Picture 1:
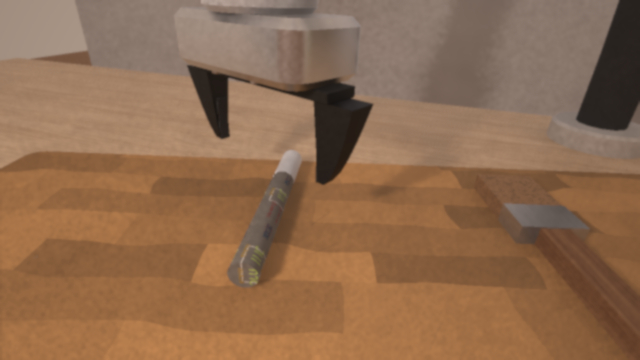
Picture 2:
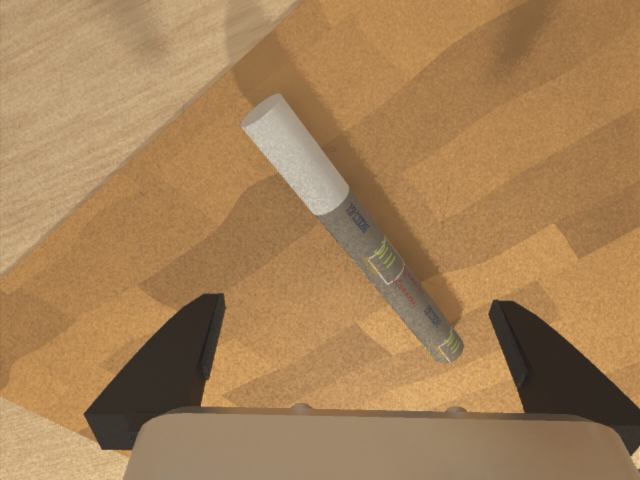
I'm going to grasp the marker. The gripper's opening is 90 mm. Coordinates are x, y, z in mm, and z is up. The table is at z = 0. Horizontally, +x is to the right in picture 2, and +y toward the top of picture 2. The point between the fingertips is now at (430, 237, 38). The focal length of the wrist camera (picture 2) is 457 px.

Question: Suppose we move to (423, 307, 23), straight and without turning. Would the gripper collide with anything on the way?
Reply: No.

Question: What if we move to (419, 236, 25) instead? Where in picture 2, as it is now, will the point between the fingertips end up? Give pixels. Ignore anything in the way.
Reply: (326, 279)
